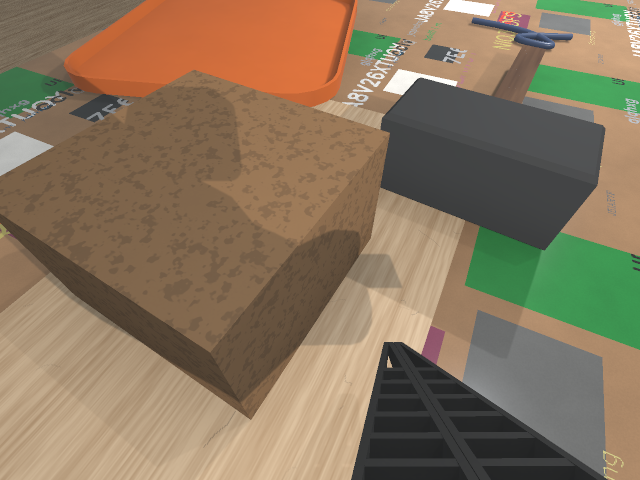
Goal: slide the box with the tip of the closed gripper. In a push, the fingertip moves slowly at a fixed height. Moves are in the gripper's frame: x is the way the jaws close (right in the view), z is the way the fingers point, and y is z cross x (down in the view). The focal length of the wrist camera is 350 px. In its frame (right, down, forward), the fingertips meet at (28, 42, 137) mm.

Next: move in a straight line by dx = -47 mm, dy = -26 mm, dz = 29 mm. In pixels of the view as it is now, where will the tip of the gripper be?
(278, 265)

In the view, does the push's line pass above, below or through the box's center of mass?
Through it

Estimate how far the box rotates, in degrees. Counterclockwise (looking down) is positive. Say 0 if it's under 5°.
0
